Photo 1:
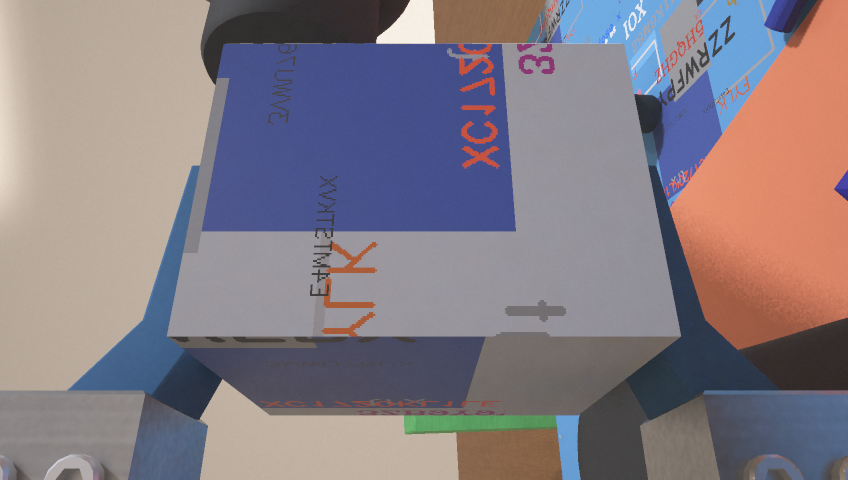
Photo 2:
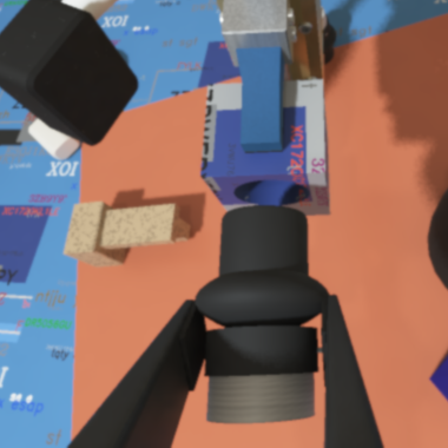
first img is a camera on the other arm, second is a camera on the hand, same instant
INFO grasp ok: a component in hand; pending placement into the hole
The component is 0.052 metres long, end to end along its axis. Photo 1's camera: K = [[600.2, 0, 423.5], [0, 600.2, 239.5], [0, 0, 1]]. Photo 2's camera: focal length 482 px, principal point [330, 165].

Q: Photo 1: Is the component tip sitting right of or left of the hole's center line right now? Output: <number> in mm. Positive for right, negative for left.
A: -15.1

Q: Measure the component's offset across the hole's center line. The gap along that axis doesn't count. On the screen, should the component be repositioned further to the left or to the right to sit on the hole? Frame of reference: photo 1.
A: It should be repositioned further to the right.

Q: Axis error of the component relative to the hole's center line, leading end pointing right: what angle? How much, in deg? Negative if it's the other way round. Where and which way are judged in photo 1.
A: -1

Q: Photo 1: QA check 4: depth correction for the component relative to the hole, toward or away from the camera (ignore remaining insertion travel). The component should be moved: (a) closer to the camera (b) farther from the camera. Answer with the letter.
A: a

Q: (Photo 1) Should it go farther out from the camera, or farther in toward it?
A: Farther in toward the camera, 3.2 mm.

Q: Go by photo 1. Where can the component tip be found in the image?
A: [288, 74]

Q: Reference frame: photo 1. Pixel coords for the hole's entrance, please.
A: [391, 145]

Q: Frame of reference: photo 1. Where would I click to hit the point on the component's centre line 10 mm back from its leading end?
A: [296, 24]

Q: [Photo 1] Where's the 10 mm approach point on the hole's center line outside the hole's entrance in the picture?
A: [392, 87]

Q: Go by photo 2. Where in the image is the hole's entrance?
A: [272, 193]

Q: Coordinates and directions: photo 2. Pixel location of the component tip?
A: [265, 217]

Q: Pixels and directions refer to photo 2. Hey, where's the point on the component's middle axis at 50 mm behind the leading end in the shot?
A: [261, 408]

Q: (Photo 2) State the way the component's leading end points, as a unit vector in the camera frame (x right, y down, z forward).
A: [-0.03, -0.93, 0.37]

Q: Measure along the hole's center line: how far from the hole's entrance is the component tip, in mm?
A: 12.8 mm

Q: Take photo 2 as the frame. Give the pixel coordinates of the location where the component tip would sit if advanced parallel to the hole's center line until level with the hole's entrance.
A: [266, 176]

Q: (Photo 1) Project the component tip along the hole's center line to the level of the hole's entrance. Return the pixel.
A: [278, 147]

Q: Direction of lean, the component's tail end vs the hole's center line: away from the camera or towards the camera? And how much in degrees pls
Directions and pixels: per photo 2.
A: away, 1°

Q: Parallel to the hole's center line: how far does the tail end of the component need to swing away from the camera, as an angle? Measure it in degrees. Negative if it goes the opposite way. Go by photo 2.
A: -1

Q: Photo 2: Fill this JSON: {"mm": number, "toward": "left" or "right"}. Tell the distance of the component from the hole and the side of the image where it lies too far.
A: {"mm": 2.0, "toward": "left"}
